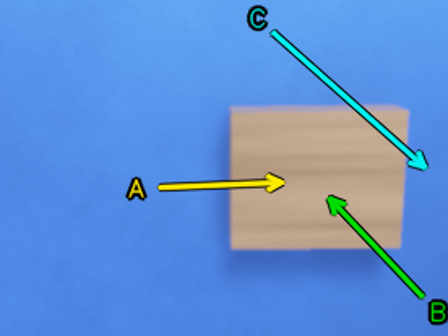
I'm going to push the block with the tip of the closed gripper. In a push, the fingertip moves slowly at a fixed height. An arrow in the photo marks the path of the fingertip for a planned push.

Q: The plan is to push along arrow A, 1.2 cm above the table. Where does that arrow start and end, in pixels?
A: From [160, 187] to [281, 182]

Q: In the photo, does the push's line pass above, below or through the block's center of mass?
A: Through it

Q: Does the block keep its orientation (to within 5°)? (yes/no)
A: yes
